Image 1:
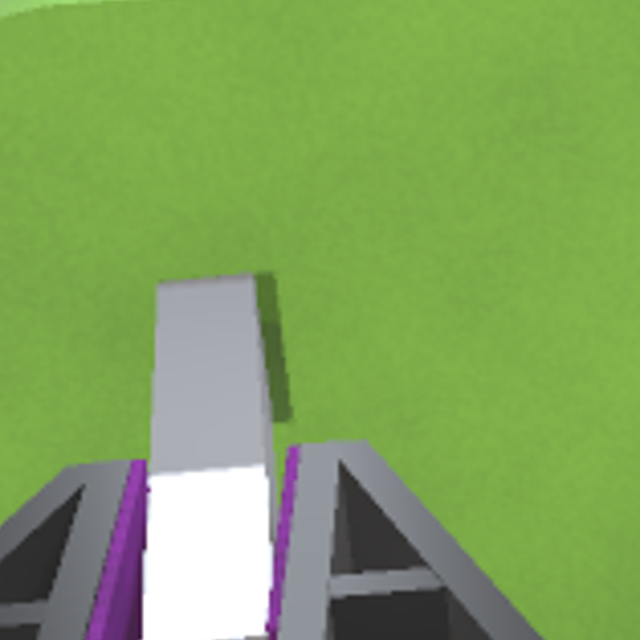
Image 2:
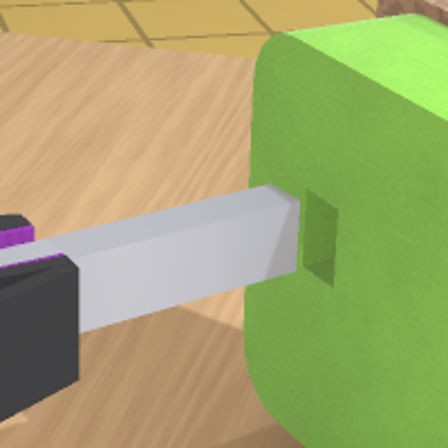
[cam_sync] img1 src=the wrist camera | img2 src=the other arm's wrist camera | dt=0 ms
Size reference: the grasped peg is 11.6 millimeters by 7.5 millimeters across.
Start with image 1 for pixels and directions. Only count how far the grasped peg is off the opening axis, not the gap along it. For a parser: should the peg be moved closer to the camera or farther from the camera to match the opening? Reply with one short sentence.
It should be moved farther from the camera.
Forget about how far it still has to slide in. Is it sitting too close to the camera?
Yes
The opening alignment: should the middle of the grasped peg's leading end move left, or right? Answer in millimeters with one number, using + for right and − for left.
1.1
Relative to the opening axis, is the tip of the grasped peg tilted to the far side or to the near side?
Far side
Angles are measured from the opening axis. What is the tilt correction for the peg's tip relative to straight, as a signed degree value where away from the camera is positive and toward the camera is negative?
-2°
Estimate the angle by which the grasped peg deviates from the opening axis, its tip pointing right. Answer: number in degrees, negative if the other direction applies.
-4
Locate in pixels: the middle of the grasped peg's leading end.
(215, 346)
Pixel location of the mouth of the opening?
(227, 353)
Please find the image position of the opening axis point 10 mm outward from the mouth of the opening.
(218, 401)
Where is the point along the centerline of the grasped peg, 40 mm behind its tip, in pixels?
(219, 564)
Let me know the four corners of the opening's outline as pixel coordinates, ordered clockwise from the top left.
(161, 282), (273, 273), (292, 422), (183, 431)
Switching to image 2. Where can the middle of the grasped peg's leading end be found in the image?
(283, 227)
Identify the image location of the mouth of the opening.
(319, 238)
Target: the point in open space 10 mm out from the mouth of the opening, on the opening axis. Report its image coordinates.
(263, 251)
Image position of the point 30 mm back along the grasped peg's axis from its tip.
(110, 273)
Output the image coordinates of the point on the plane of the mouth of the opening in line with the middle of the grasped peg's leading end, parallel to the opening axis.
(319, 219)
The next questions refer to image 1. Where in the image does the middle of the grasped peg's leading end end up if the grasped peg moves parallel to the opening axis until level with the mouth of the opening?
(221, 316)
